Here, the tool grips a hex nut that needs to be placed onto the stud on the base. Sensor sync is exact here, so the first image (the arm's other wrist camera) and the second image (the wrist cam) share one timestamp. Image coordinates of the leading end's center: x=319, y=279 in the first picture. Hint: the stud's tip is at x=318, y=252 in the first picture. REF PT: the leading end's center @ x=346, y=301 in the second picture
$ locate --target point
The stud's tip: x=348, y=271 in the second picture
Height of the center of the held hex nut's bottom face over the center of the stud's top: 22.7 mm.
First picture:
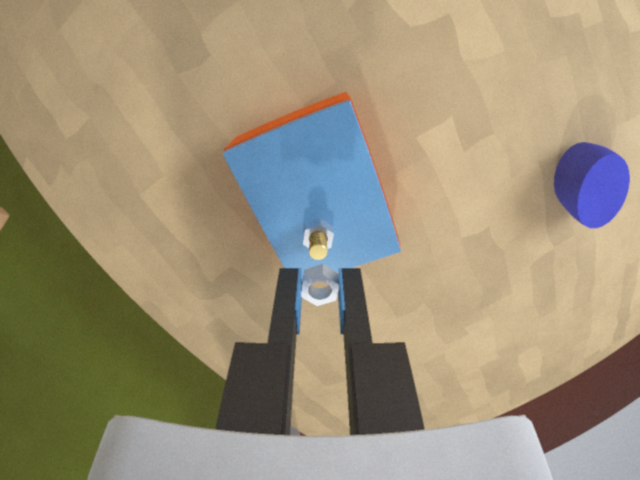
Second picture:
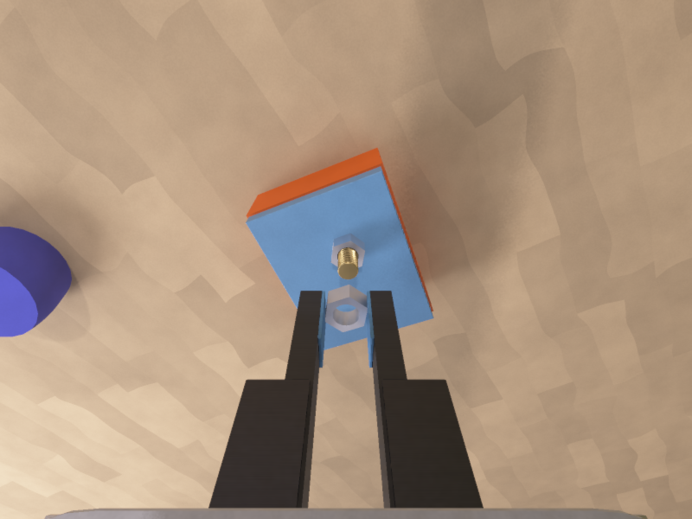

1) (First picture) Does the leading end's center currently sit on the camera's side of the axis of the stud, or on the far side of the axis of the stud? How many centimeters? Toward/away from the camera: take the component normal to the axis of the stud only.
0.02 cm to the camera's side
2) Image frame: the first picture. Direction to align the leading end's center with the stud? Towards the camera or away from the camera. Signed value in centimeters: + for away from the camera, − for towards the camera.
0.02
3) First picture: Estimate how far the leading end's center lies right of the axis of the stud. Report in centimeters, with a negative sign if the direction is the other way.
0.09
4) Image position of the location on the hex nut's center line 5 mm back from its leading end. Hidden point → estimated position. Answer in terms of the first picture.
x=319, y=286
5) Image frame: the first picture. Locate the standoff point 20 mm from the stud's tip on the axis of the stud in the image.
x=317, y=275
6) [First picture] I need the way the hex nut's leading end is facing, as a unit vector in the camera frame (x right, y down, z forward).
[0.00, -0.52, 0.85]
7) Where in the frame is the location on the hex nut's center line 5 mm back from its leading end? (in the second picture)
x=346, y=309
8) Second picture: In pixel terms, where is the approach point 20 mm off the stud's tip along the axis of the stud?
x=348, y=297
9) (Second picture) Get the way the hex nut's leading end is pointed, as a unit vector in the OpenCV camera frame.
[0.00, -0.52, 0.85]
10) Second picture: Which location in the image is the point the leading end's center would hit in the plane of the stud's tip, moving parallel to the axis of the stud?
x=346, y=271
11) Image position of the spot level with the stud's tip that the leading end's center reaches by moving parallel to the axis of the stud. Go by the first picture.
x=319, y=252
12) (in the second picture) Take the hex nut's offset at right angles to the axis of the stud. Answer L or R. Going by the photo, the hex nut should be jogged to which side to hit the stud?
R
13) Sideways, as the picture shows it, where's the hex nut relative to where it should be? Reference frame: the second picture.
Too far left
